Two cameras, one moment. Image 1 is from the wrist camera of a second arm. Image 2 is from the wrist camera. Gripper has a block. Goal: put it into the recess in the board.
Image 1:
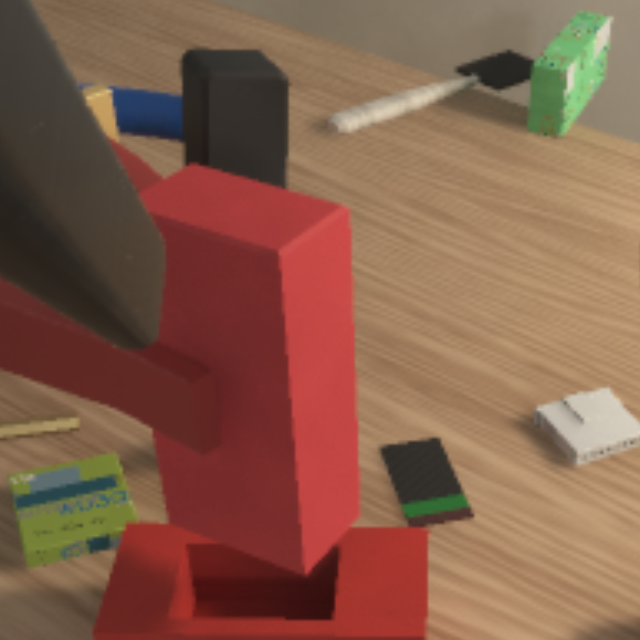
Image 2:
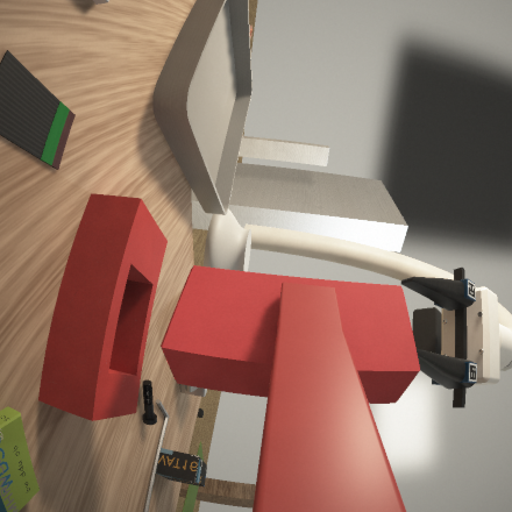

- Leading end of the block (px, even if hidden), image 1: [265, 522]
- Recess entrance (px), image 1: [257, 580]
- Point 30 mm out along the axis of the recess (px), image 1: [246, 489]
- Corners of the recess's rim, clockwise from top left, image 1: [185, 543], [340, 545], [333, 619], [167, 617]
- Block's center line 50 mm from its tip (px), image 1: [247, 341]
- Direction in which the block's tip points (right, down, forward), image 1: [-0.07, 0.76, 0.65]
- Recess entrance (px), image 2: [132, 323]
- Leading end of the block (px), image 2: [182, 323]
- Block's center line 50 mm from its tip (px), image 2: [319, 340]
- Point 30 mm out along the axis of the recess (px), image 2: [208, 337]
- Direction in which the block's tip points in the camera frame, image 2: [-0.99, -0.10, -0.02]
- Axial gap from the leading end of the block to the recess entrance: 19.6 mm
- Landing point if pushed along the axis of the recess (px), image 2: [134, 314]
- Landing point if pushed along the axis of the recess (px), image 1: [272, 580]
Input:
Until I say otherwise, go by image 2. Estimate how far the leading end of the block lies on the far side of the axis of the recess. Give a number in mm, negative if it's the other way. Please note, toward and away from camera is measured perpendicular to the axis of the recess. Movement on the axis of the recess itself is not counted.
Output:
0.3
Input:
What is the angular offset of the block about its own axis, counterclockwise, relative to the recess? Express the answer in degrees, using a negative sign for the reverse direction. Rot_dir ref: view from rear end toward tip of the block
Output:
-28
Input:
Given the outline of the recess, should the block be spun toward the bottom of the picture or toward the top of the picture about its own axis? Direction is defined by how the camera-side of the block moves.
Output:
Down
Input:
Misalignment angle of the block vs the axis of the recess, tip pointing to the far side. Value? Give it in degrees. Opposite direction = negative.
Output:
2
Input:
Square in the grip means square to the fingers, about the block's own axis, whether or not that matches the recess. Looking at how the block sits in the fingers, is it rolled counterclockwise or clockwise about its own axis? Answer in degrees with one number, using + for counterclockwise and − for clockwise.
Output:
13
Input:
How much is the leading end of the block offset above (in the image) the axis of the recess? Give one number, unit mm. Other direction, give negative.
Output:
3.6
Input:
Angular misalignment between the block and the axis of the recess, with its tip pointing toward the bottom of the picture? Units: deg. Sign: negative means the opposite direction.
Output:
0
